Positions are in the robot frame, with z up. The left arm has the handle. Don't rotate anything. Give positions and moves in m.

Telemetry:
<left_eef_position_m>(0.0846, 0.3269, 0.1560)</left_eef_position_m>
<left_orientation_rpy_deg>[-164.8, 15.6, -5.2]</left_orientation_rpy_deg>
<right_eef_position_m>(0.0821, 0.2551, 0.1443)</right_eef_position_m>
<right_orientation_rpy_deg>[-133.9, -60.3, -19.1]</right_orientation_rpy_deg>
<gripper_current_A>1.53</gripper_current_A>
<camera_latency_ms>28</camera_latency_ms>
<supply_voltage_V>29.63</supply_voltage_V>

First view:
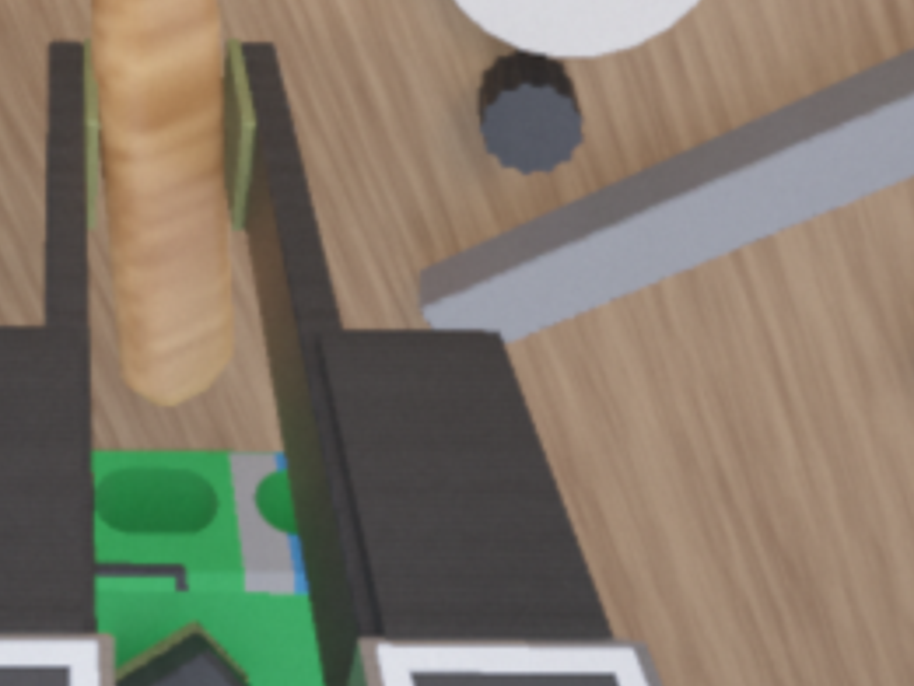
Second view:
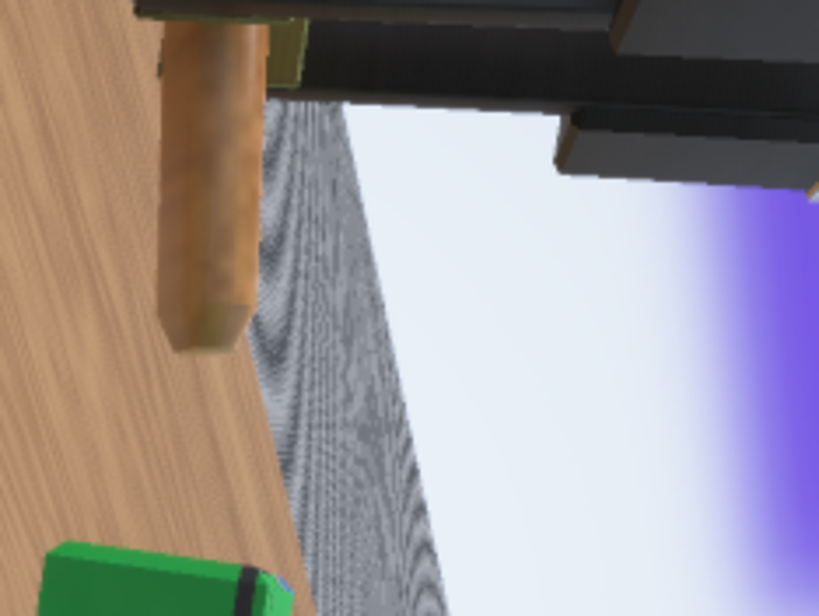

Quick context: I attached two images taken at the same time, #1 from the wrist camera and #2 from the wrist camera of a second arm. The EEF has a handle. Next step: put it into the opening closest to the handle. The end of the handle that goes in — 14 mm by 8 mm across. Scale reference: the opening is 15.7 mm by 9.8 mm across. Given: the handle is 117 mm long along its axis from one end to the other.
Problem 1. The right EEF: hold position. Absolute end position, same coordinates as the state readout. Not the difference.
(0.0821, 0.2551, 0.1443)

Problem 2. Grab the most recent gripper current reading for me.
1.53 A
